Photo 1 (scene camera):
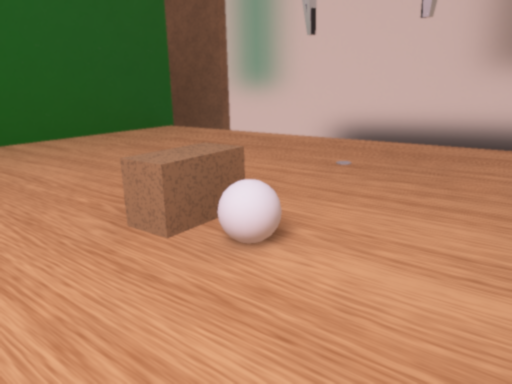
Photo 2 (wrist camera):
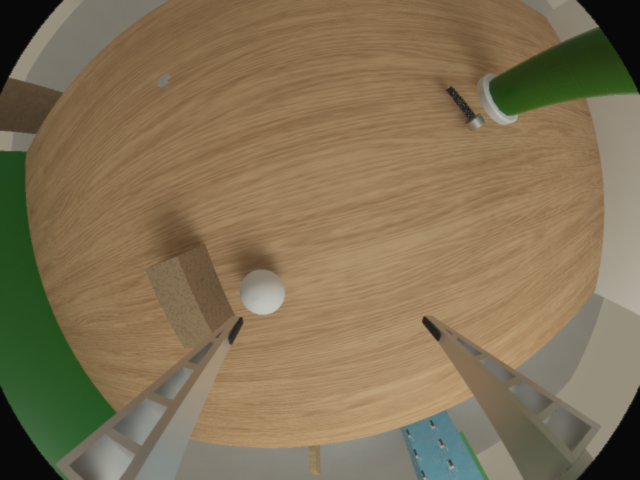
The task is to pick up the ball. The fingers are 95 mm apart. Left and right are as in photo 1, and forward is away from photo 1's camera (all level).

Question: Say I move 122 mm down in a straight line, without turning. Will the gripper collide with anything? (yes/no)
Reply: no
